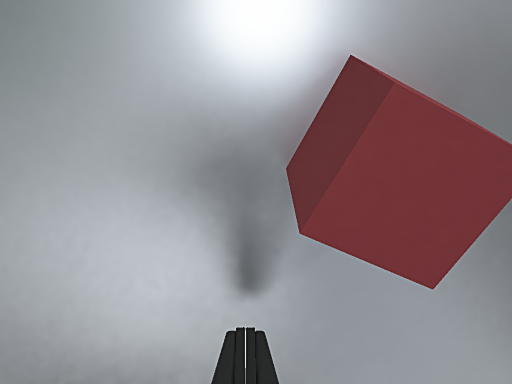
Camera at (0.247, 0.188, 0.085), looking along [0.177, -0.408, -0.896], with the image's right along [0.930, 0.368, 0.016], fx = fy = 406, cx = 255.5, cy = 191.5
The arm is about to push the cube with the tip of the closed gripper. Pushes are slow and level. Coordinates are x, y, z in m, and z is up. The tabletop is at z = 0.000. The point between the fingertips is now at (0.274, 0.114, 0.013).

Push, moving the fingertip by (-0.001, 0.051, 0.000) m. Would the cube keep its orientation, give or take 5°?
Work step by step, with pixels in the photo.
The push goes from (245, 347) to (334, 168).
In the photo, it goes mostly up.
The center of mass is at (389, 166).
The push's line passes left of the center of mass.
Pushing up, left of the center of mass, turns it clockwise.
Answer: No.

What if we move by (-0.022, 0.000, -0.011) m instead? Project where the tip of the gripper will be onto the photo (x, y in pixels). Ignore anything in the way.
(166, 293)
